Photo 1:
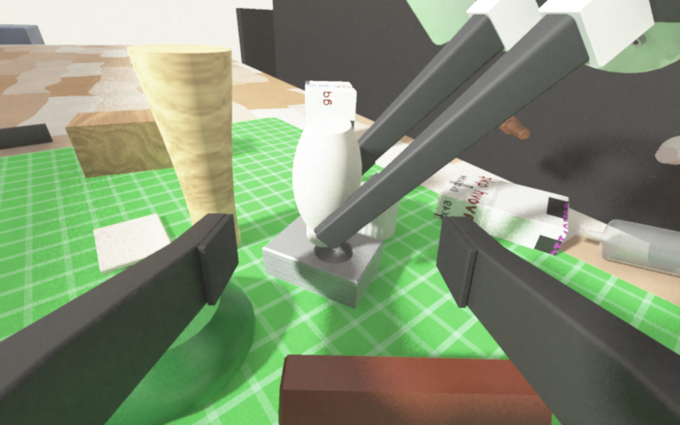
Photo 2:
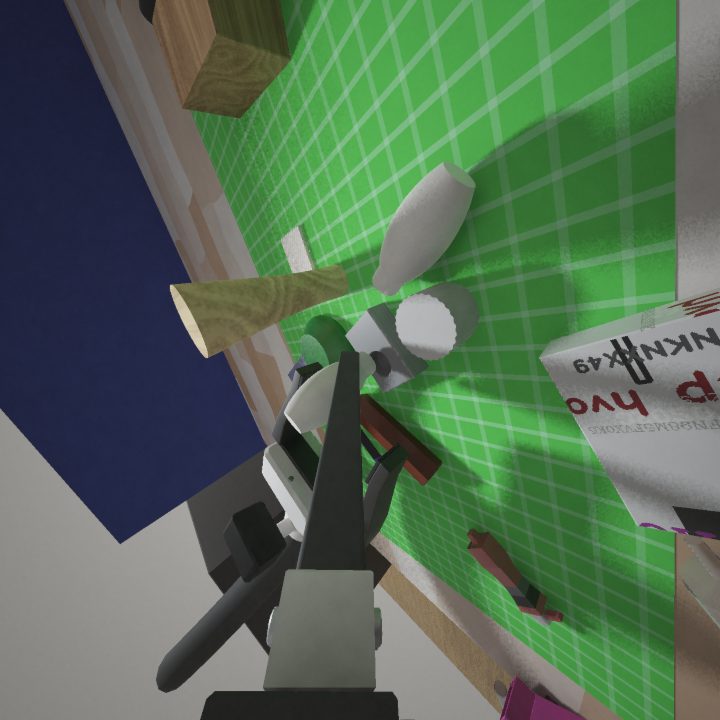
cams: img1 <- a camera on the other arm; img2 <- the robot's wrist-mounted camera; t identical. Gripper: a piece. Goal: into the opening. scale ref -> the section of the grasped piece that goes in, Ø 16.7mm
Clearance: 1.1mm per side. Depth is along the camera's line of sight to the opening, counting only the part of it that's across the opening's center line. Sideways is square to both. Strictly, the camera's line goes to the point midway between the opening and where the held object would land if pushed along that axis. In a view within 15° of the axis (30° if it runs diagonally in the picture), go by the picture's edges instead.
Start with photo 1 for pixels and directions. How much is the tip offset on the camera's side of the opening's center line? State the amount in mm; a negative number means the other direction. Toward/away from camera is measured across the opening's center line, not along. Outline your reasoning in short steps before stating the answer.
Photo 1: tip at (324, 234), opening at (334, 250)
Photo 2: tip at (367, 361), opening at (379, 364)
Let g be the gap along the axis, d the offset away from photo 1's camera, and s the offset to the right in photo 1
s ≈ -5.2 mm
In photo 1 it looks 7.3 mm out along the axis: 0.79 g + 0.62 d + 0.01 s = 7.3
In photo 2 it looks 5.7 mm out along the axis: 0.78 g - 0.54 d - 0.3 s = 5.7
Solving: g = 7.2 mm, d = 2.7 mm
So: -2.7
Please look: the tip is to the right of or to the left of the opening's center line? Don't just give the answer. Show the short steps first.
Tip at (324, 234), opening at (334, 250)
Gap along the axis ≈ 7.2 mm
Pushed straight in, it lands at (323, 246)
Its miss has a component of 10.5 px to the left
Scale that way ≈ 2.0 px/mm
Offset = 10.5 / 2.0 = 5.2 mm
So: left
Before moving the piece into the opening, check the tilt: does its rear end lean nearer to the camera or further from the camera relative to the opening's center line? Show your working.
If it were straight, the piece would be seen about 54° from end-on
It's seen about 42° from end-on
Its rear end leans 54 - 42 = 12° nearer to the camera, so its tip points further from the camera
So: nearer
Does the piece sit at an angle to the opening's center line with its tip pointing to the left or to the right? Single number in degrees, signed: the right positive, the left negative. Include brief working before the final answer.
Tip at (324, 234)
50 mm back along its center line: (328, 146)
If it were straight, that would be at (325, 135)
The difference has a component of 3.6 px to the right
At about 2.52 px/mm, that's 3.6 / 2.52 = 1.4 mm
Its rear end leans asin(1.4 / 50) = 2° that way, so its tip points to the left
So: -2
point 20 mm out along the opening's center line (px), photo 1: (335, 216)
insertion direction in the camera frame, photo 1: [-0.04, 0.85, 0.52]
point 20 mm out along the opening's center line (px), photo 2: (358, 377)
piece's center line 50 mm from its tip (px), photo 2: (306, 410)
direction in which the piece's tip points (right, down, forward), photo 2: [0.70, -0.56, 0.45]
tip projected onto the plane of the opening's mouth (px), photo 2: (374, 356)
